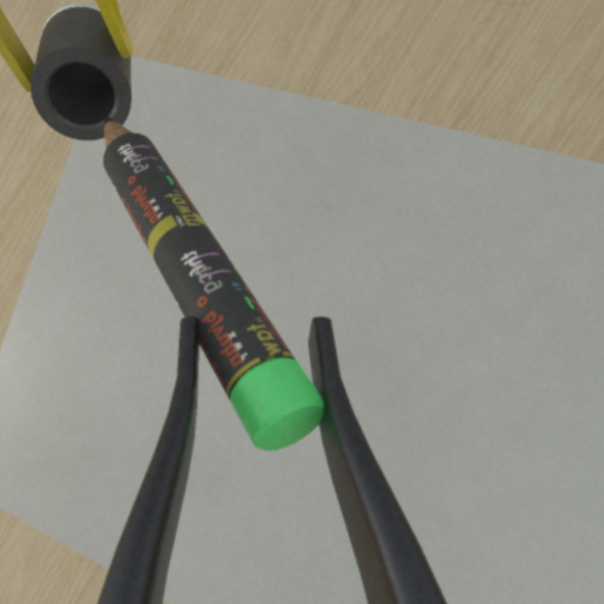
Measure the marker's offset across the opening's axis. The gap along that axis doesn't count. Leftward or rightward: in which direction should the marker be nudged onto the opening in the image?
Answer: Leftward
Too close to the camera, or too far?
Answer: Too far.
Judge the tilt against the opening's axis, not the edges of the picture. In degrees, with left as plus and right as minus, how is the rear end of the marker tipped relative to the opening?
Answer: -18.0°
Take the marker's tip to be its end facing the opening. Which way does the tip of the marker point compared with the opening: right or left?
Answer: Left
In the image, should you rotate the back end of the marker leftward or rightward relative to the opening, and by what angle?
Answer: Leftward, 18.0°
